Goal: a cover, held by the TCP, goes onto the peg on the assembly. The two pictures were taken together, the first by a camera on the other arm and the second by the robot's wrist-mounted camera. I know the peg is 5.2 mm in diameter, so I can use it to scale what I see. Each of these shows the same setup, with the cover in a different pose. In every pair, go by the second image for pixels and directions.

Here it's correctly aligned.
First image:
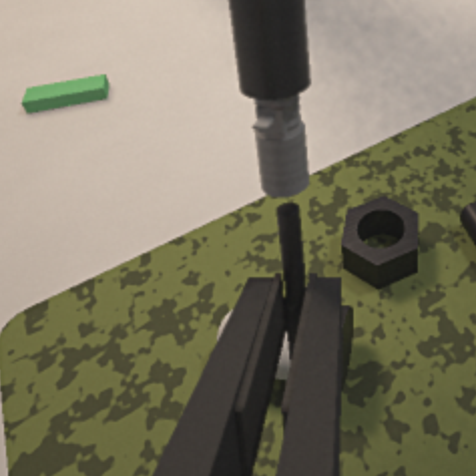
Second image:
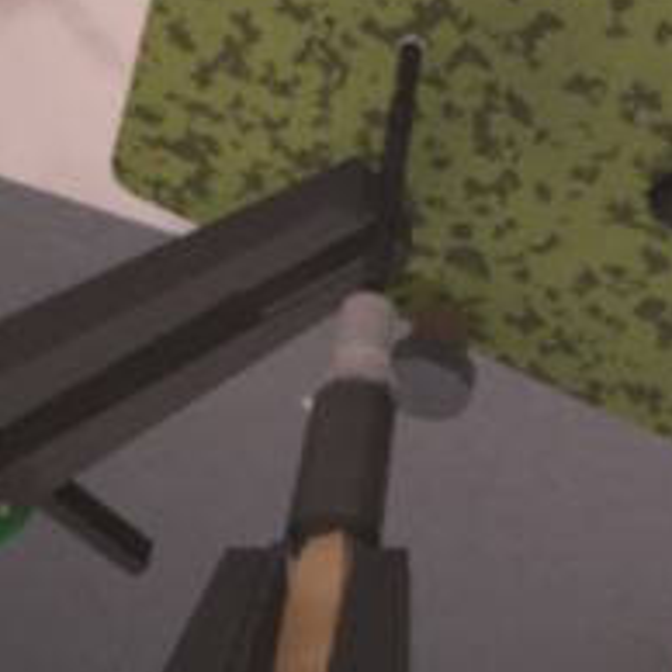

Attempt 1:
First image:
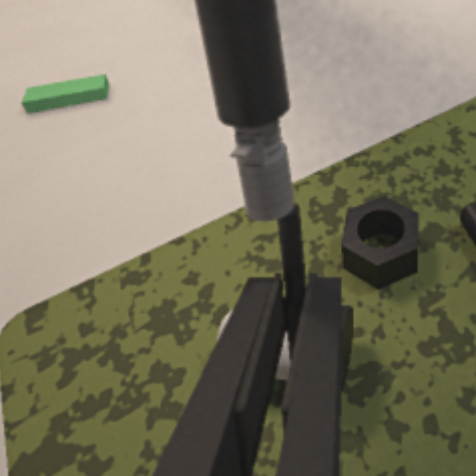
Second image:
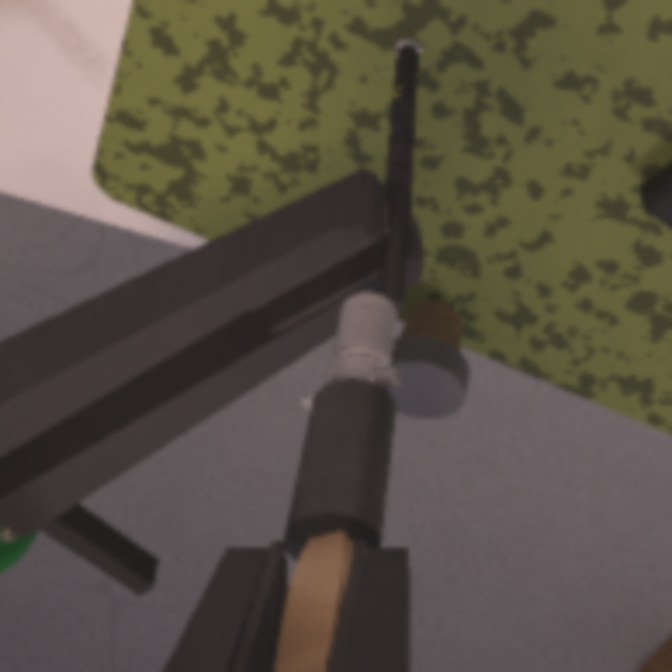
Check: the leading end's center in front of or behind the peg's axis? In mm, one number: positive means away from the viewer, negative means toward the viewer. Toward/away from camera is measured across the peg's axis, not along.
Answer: -1

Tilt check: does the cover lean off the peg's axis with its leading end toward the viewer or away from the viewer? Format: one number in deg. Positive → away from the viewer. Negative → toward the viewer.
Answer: 1

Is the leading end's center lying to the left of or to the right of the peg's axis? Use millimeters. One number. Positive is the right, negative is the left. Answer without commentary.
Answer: -4
